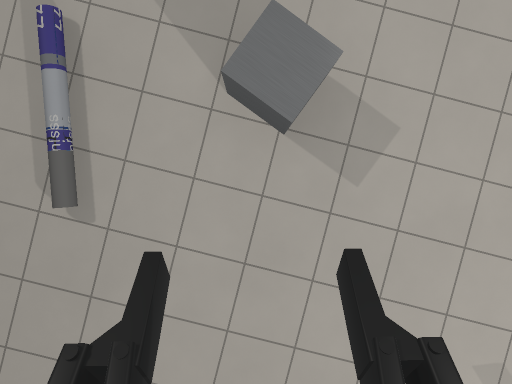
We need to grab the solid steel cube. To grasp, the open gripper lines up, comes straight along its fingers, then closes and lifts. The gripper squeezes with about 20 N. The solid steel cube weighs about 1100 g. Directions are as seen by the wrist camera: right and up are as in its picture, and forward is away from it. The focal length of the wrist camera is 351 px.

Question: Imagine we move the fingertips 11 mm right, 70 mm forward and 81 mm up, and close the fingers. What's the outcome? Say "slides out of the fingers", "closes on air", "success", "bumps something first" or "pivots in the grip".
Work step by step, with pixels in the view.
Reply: Open fingertips: (214, 104) and (329, 103)
Their height above the table: 50 mm
Way in: clear.
The fingers overlap it by 9 mm from their tips.
They meet a corner or a slope.
That's too steep for friction to hold.
Answer: slides out of the fingers

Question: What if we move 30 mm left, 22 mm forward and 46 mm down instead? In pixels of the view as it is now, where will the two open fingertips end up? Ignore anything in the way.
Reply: (112, 355) and (263, 352)

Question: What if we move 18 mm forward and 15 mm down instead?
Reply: (176, 290) and (330, 288)

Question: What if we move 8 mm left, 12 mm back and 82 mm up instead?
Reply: (135, 47) and (325, 45)

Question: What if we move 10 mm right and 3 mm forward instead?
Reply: (192, 263) and (362, 260)
